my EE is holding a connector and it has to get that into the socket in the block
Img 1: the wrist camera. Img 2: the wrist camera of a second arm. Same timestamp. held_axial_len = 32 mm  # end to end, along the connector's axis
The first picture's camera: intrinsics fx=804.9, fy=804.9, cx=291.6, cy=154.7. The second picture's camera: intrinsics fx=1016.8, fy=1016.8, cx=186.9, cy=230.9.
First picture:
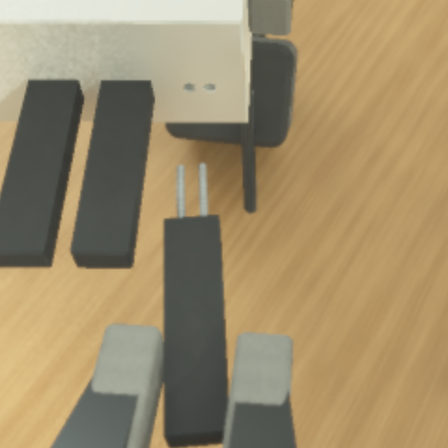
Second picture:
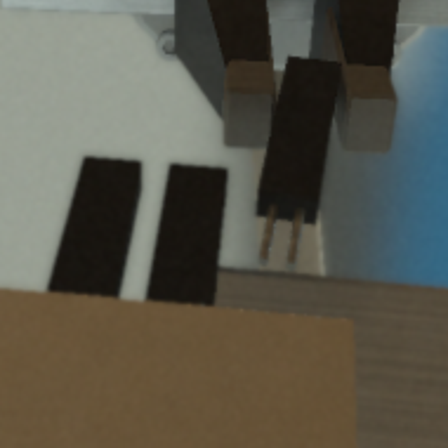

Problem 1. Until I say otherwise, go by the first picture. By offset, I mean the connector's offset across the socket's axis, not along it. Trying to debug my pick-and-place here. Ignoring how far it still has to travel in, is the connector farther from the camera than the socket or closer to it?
Farther
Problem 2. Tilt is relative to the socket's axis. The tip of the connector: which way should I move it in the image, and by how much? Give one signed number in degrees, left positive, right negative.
-5.3°
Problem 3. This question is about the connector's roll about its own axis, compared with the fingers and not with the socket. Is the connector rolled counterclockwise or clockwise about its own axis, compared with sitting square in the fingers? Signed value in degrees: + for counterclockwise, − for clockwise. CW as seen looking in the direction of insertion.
0.0
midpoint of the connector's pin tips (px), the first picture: (191, 166)
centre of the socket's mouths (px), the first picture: (199, 87)
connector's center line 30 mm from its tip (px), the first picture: (197, 423)
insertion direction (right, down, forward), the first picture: [0.00, -0.81, 0.58]
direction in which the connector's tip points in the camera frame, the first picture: [-0.09, -0.81, 0.58]
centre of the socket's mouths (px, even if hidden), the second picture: (275, 367)
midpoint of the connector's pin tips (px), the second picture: (276, 264)
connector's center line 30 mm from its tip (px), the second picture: (311, 79)
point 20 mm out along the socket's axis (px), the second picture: (283, 210)
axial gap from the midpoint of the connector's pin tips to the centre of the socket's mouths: 10.6 mm
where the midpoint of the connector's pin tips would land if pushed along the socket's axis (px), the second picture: (271, 354)
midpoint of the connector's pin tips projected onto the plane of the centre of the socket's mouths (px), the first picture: (197, 96)
